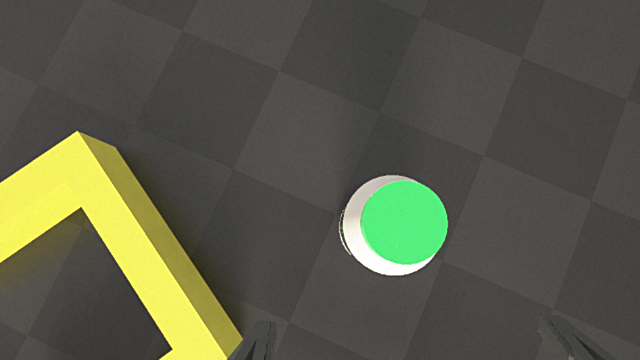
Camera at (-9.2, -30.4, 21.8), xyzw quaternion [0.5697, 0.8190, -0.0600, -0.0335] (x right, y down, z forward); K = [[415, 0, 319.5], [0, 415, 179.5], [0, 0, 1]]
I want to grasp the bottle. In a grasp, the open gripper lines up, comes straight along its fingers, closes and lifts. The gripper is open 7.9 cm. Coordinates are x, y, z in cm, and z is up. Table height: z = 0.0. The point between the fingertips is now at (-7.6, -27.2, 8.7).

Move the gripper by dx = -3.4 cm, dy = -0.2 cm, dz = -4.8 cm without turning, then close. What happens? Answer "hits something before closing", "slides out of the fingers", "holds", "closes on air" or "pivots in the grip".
holds

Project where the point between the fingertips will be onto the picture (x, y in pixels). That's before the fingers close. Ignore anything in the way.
(406, 222)
